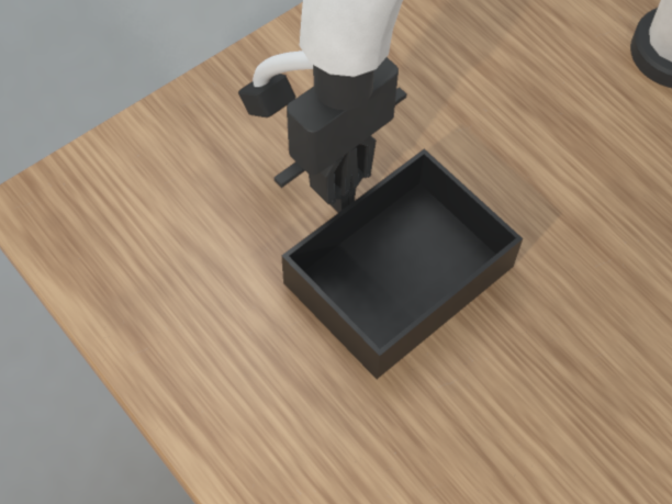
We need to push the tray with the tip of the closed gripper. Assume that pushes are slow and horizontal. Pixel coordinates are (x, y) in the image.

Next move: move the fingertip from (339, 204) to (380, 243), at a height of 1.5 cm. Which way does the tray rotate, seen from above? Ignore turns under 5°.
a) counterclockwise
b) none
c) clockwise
b
